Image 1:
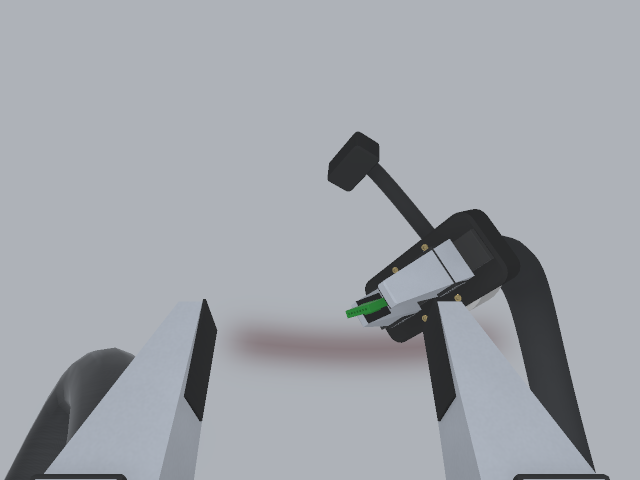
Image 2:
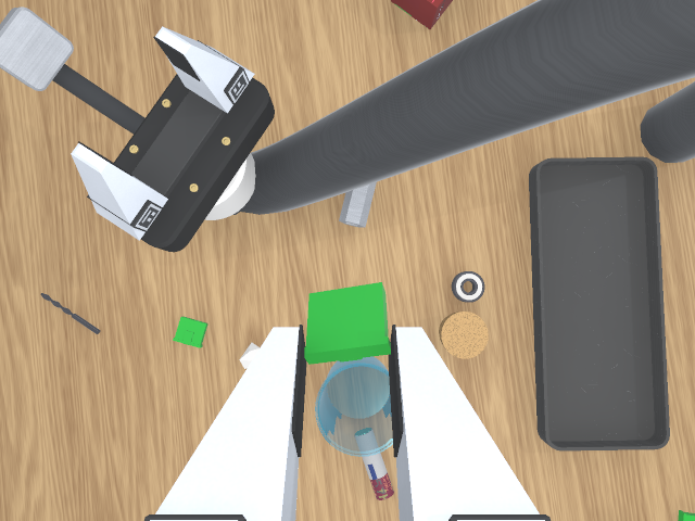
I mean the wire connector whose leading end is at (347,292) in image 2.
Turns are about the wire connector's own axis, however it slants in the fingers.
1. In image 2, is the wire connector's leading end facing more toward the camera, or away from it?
away

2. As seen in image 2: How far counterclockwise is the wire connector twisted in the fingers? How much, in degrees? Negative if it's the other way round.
15

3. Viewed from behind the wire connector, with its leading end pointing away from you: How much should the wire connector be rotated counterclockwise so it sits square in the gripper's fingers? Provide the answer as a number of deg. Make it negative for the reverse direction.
-15

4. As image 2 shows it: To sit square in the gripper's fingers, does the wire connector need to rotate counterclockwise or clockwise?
clockwise

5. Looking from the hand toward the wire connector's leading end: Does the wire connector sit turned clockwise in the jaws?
no
